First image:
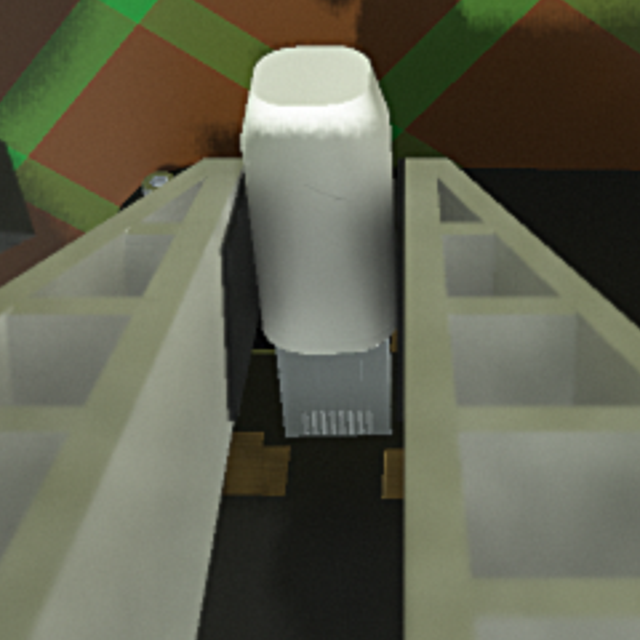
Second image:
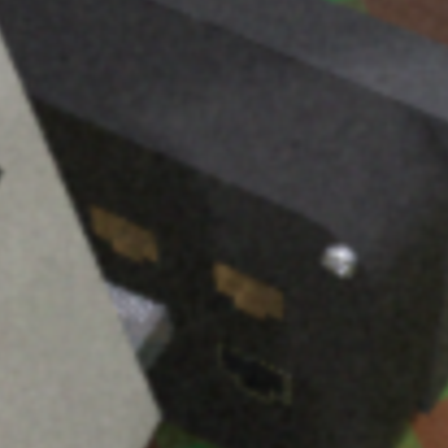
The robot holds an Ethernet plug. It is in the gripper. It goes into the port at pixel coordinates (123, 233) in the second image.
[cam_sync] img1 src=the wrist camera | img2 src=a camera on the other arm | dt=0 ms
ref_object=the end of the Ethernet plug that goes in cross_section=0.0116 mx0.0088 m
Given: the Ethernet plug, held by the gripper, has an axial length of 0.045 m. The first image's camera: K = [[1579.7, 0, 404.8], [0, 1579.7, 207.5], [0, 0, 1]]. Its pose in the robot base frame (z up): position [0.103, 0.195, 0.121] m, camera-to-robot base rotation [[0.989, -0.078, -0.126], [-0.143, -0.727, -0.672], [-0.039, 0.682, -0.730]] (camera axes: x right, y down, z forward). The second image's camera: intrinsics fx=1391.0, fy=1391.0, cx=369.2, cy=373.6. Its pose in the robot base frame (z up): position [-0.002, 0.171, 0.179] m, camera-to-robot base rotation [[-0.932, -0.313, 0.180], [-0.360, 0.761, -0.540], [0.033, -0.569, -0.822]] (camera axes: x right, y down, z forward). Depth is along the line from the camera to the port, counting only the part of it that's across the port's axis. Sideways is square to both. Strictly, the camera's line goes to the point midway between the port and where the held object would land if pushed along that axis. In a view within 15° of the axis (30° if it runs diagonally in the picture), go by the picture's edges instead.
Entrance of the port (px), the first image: (435, 474)
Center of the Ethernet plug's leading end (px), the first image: (339, 416)
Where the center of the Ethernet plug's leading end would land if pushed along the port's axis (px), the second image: (179, 255)
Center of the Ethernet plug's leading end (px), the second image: (138, 305)
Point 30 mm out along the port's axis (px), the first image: (434, 295)
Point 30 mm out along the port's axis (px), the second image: (9, 367)
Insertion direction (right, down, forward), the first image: [0.02, 0.73, 0.68]
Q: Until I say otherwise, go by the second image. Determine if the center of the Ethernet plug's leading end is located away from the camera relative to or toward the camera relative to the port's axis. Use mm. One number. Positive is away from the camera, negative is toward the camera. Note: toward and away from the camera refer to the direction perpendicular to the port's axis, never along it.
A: -5.9
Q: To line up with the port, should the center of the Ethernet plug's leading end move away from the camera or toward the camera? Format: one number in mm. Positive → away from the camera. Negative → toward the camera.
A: 5.9
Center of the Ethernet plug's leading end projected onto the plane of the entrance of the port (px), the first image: (344, 478)
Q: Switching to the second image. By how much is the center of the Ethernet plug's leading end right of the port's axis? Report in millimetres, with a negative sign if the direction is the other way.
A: 8.8
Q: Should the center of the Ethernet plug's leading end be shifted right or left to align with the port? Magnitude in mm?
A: Left, 8.8 mm
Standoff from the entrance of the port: 11.3 mm
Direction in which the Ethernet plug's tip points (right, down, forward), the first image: [0.04, 0.80, 0.60]
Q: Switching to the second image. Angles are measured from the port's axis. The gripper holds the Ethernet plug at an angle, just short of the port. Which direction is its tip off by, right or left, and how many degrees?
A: Left, 4 degrees
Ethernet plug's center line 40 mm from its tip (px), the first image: (314, 116)
